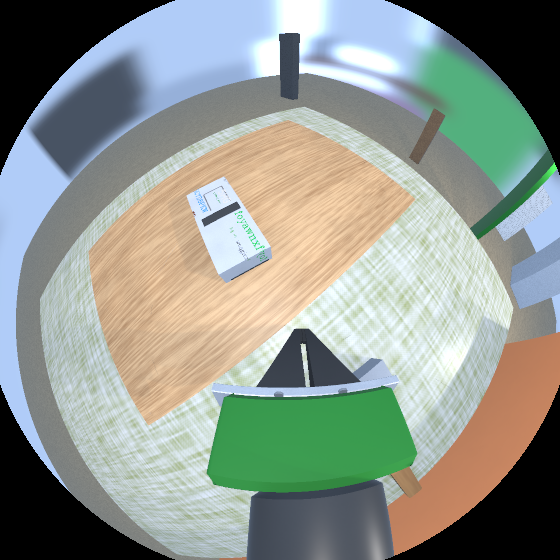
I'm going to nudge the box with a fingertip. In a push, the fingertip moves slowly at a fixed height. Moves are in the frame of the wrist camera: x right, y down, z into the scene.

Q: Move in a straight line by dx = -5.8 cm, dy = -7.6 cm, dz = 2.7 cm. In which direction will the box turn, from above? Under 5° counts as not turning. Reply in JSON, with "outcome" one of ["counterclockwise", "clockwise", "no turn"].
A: {"outcome": "no turn"}
